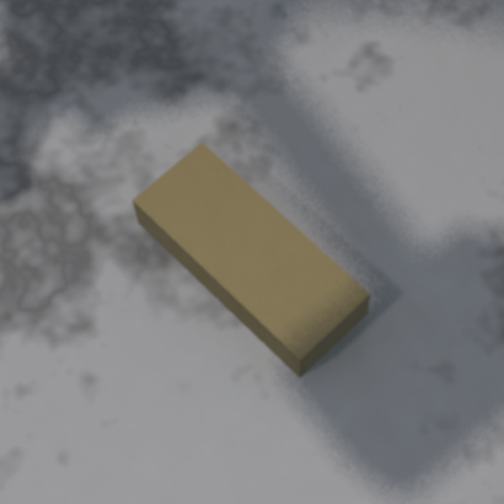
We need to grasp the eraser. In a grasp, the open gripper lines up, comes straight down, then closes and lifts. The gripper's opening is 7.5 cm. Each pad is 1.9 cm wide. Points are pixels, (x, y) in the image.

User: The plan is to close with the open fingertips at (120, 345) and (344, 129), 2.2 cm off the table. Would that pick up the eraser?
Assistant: No
